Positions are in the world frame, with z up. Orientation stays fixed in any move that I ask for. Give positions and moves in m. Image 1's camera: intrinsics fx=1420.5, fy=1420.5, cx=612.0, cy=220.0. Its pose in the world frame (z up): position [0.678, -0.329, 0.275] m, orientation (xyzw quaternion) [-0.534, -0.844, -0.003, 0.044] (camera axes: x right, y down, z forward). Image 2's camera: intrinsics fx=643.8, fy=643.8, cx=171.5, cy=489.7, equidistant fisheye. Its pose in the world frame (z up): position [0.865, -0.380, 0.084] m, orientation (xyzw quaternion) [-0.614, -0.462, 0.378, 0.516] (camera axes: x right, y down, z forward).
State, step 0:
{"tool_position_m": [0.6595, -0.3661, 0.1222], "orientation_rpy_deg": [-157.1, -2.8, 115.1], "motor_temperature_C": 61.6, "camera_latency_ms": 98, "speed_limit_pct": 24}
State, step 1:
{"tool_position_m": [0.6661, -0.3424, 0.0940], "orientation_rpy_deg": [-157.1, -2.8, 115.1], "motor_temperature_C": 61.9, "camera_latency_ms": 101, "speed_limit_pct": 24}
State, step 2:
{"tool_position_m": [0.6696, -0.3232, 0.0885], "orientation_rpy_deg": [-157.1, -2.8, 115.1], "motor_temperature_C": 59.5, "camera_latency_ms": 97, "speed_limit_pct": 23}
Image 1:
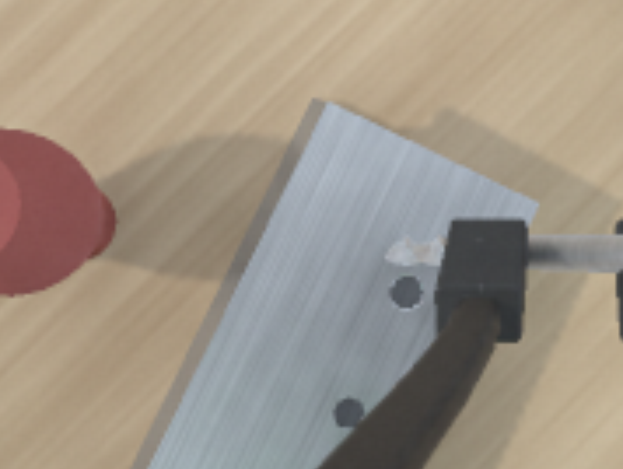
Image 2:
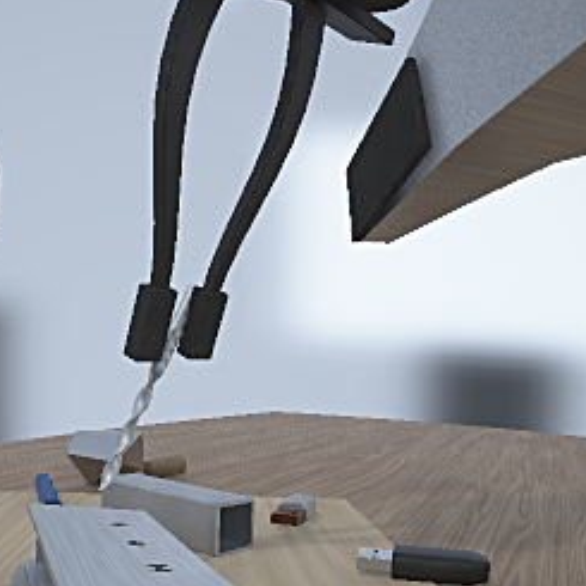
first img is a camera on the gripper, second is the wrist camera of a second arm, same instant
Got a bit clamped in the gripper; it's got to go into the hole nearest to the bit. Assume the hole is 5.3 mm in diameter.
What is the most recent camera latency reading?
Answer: 97 ms

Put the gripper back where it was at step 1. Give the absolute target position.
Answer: [0.6661, -0.3424, 0.0940]

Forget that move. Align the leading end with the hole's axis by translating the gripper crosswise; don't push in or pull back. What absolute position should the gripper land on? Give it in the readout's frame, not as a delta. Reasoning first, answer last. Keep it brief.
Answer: Now at [0.6696, -0.3232, 0.0885]
Move by [0.0057, 0.0048, -0.0006]
x: 0.6696 + 0.0057 = 0.6753
y: -0.3232 + 0.0048 = -0.3184
z: 0.0885 - 0.0006 = 0.0879
=> [0.6753, -0.3184, 0.0879]
